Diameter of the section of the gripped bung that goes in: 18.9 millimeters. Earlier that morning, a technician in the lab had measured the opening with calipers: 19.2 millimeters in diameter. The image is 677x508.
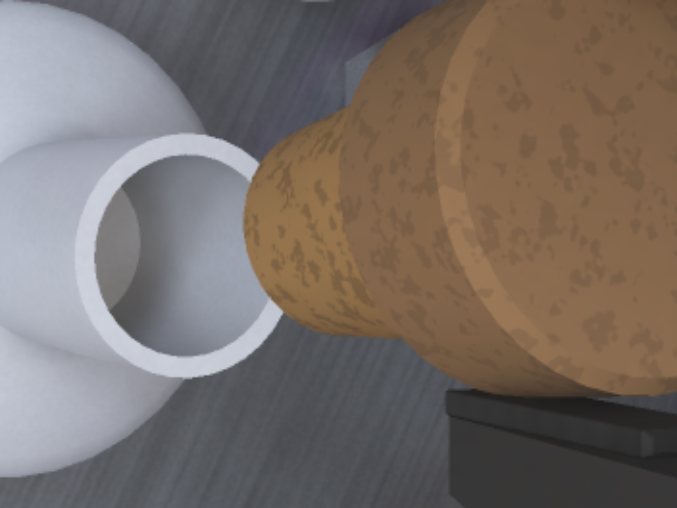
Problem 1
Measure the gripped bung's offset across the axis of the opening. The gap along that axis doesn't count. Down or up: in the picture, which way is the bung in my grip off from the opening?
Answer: up
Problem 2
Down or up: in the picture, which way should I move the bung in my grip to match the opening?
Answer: down
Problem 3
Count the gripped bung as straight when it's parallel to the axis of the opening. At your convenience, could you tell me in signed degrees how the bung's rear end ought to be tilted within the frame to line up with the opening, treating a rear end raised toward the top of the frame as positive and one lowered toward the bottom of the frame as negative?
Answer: -8°
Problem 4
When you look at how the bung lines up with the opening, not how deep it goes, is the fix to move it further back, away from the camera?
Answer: Yes
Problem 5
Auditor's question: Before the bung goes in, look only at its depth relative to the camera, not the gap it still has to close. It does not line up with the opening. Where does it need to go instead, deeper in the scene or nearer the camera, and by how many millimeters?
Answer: Deeper in the scene, 2.1 mm
